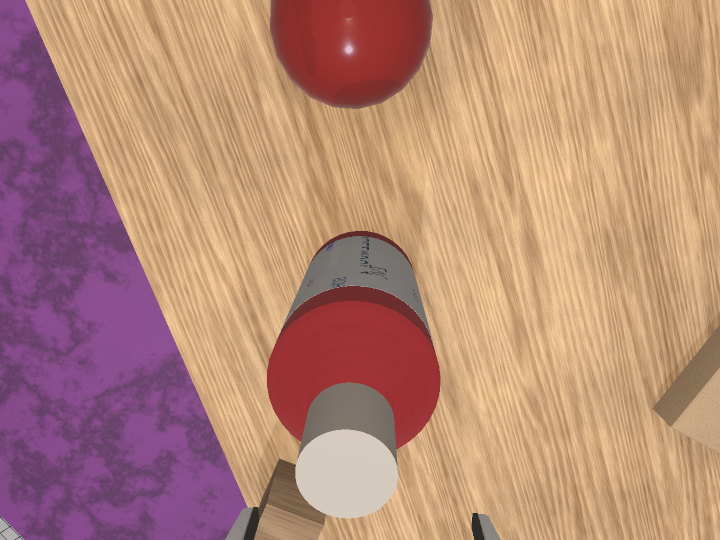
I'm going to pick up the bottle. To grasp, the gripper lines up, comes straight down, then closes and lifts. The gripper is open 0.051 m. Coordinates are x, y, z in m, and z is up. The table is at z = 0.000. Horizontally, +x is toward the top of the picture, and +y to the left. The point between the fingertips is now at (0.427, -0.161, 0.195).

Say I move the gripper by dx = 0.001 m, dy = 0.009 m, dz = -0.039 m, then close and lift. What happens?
It's held firmly, and lifts cleanly.

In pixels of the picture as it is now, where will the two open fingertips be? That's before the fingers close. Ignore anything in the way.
(255, 422) and (420, 426)

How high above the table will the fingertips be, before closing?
0.156 m

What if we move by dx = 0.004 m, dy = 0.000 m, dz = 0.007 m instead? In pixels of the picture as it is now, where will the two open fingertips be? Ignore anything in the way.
(252, 520) and (477, 526)

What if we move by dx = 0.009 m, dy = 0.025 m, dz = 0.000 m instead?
(150, 481) and (365, 487)

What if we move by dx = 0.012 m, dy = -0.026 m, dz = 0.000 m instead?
(366, 473) and (586, 479)
